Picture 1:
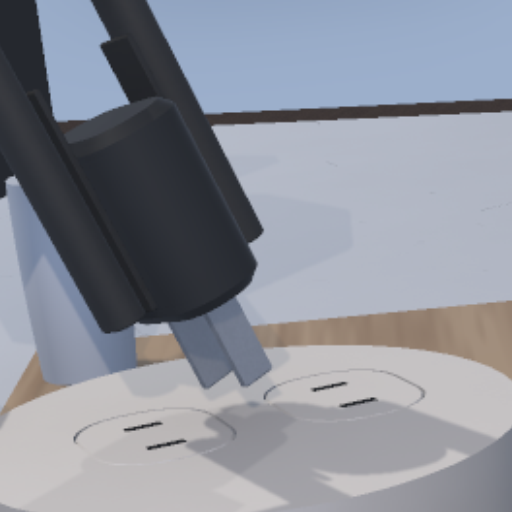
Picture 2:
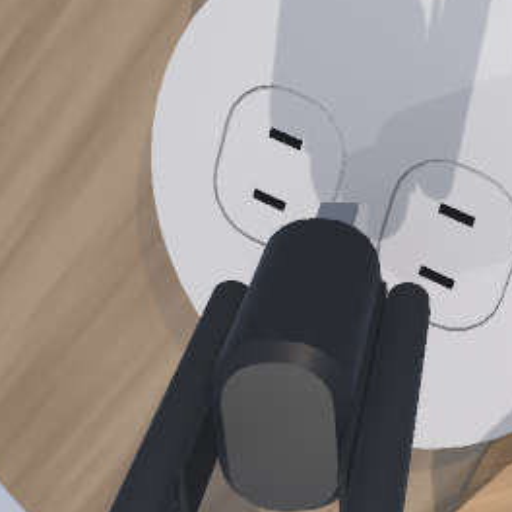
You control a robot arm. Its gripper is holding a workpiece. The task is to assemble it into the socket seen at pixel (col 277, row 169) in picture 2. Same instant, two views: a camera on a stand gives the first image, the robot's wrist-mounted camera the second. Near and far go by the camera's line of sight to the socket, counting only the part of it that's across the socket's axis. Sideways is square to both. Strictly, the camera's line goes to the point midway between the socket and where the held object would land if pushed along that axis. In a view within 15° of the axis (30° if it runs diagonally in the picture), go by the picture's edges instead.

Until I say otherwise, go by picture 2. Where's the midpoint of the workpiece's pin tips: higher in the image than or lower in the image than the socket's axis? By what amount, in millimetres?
lower, 16 mm

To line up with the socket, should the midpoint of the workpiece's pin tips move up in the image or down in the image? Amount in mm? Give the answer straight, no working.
up, 16 mm

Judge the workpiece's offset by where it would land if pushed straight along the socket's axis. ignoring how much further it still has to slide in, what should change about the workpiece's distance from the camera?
make it farther

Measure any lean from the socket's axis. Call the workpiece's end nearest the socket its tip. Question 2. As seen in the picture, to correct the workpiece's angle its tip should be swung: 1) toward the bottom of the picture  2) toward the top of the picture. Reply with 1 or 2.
1

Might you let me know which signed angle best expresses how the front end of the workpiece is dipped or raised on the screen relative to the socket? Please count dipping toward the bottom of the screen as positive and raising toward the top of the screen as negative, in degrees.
-19°

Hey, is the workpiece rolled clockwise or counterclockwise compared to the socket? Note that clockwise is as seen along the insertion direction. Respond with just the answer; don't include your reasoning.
counterclockwise

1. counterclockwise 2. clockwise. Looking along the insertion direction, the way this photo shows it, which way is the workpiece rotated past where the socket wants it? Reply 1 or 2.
1

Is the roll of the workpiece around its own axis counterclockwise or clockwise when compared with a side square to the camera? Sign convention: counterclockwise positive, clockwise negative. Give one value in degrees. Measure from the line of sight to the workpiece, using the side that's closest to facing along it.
17

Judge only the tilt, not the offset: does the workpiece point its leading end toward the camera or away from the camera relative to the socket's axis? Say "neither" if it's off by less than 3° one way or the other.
away
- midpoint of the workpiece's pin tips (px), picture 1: [238, 379]
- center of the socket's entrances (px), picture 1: [343, 394]
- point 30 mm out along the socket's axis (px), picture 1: [326, 223]
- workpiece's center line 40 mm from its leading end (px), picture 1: [127, 171]
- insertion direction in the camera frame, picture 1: [0.10, 0.92, 0.37]
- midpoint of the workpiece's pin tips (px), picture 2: [341, 236]
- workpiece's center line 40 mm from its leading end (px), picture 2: [294, 393]
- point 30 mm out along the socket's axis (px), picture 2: [177, 225]
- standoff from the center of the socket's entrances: 5 mm
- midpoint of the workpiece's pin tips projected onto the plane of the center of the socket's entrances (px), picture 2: [355, 225]
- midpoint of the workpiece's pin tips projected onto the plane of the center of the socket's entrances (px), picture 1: [241, 410]
